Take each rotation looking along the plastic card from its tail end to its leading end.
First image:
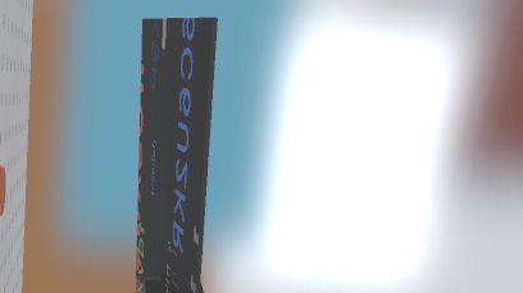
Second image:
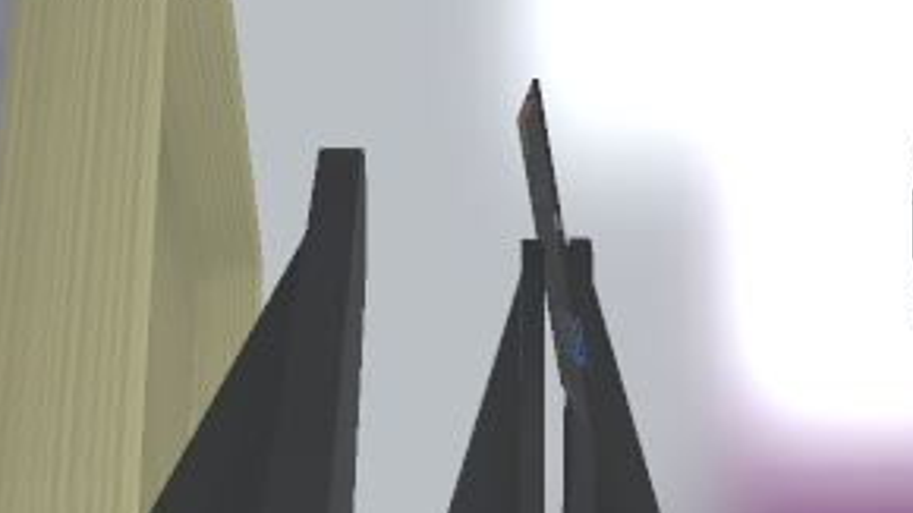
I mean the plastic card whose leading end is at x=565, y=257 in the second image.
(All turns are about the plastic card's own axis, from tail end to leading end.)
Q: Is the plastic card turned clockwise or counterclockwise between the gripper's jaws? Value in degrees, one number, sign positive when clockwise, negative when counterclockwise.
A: 9
